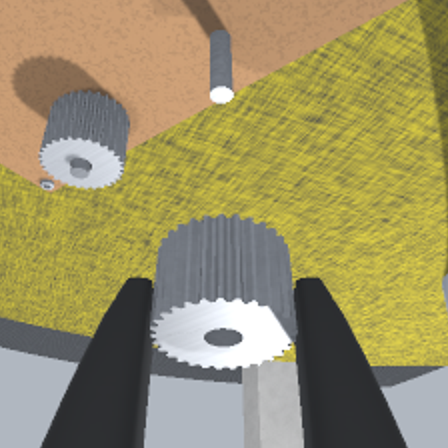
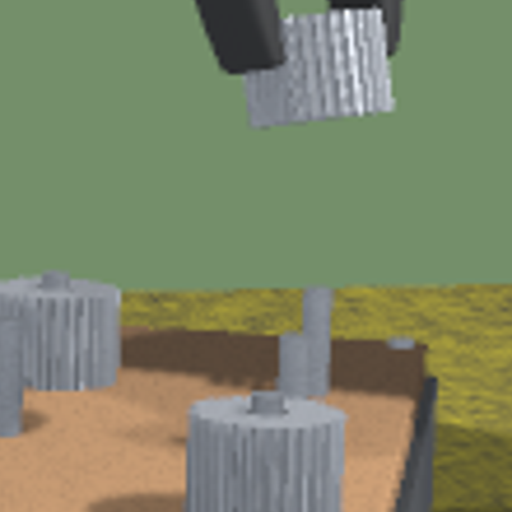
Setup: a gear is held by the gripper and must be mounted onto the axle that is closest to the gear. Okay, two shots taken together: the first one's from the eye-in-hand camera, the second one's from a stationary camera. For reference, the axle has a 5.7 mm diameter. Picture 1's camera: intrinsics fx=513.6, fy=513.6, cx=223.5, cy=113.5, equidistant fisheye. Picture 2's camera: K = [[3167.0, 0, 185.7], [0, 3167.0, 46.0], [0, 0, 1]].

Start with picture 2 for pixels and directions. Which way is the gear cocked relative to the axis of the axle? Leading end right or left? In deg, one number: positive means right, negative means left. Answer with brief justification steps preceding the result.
Leading end at (321, 119)
10 mm back along its center line: (314, 64)
If it were straight, that would be at (324, 64)
The difference has a component of 9.4 px left
At about 5.49 px/mm, that's 9.4 / 5.49 = 1.7 mm
Its tail end leans asin(1.7 / 10) = 10° that way, so its leading end points right
=> +10

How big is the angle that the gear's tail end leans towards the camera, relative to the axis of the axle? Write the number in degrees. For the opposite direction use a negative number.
-8

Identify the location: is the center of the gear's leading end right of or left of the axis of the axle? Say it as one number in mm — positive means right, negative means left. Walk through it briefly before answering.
Leading end at (321, 119), axle at (295, 336)
Gap along the axis ≈ 40.9 mm
Pushed straight on, it lands at (312, 340)
Its miss has a component of 17.3 px right
Scale that way ≈ 5.44 px/mm
Offset = 17.3 / 5.44 = 3.2 mm
=> +3.2

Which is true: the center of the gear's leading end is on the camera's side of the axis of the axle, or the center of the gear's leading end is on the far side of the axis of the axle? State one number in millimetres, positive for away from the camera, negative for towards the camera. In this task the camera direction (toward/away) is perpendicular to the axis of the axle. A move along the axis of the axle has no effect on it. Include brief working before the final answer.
Picture 2: leading end at (321, 119), axle at (295, 336)
Picture 1: leading end at (223, 257), axle at (221, 95)
Let g be the gap along the axis, d the offset away from picture 2's camera, and s the offset to the right in picture 2
s ≈ 3.2 mm
In picture 2 it looks 39.6 mm out along the axis: 0.98 g + 0.18 d = 39.6
In picture 1 it looks -0.2 mm across the axis (right is positive): 0.75 d + 0.66 s = -0.2
Solving: g = 41.0 mm, d = -3.1 mm
=> -3.1
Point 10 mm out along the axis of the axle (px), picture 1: (221, 126)
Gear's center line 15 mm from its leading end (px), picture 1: (223, 321)
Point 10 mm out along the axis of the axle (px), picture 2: (297, 282)
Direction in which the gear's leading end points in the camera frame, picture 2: [0.13, 0.99, -0.05]
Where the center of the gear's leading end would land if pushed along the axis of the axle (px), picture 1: (221, 107)
